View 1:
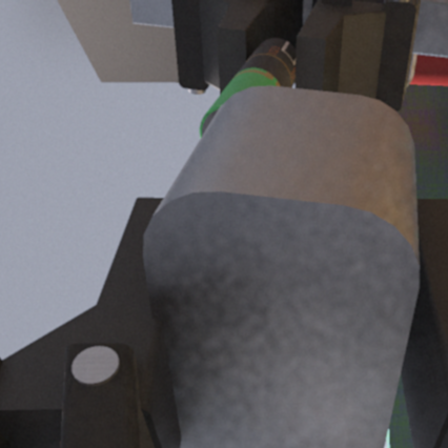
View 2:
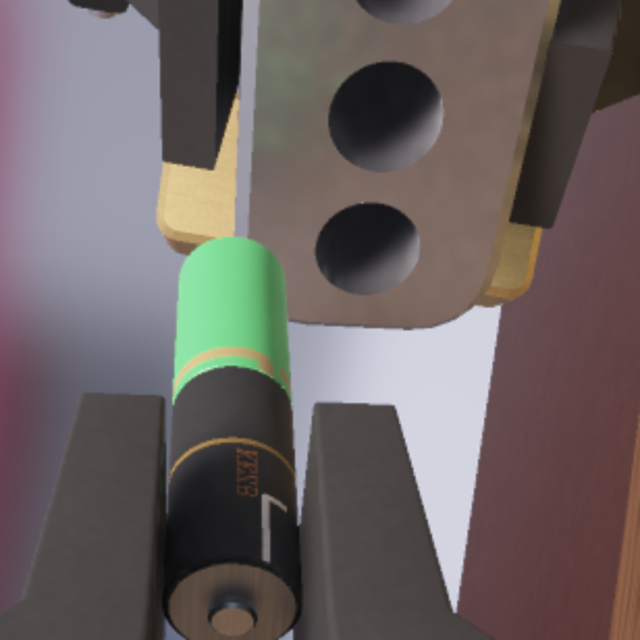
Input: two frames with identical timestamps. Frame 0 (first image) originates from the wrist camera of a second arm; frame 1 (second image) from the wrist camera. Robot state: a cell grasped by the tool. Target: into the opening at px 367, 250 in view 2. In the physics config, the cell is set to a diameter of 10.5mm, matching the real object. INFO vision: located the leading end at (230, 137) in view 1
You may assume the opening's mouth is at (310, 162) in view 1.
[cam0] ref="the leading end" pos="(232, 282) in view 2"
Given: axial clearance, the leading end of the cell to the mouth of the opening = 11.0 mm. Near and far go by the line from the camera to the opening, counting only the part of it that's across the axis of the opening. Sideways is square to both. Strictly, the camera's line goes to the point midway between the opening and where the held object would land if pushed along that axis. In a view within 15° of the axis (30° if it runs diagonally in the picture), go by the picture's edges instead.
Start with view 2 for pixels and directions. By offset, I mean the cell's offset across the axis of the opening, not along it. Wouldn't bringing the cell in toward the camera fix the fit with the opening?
No
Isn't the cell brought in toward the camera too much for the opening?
Yes
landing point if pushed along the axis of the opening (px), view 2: (234, 221)
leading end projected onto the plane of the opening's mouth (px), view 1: (214, 167)
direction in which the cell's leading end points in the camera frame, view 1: [-0.12, 0.60, -0.79]
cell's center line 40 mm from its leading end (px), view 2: (232, 570)
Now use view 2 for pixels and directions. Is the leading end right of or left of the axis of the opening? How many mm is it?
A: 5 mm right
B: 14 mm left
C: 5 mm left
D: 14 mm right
B
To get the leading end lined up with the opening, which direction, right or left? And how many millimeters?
right, 14 mm
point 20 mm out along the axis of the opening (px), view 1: (323, 110)
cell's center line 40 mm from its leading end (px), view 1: (274, 68)
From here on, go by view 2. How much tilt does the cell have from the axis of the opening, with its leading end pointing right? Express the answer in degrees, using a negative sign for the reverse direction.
-1.3
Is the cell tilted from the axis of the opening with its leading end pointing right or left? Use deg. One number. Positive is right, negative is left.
-1.3
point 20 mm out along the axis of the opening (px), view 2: (378, 367)
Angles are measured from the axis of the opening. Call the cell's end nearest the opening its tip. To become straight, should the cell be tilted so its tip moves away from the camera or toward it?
It should be tilted so its tip moves toward the camera.
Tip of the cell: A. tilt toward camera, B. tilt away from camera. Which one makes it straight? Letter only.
A
